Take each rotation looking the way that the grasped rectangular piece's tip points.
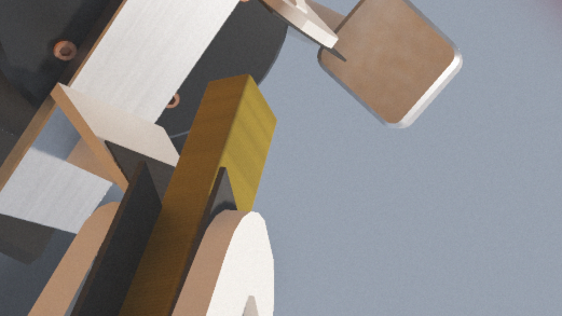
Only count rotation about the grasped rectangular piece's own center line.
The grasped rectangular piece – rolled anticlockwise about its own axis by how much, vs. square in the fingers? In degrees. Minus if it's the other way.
18
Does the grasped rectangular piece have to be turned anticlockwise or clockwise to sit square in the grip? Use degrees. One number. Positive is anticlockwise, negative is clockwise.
-18
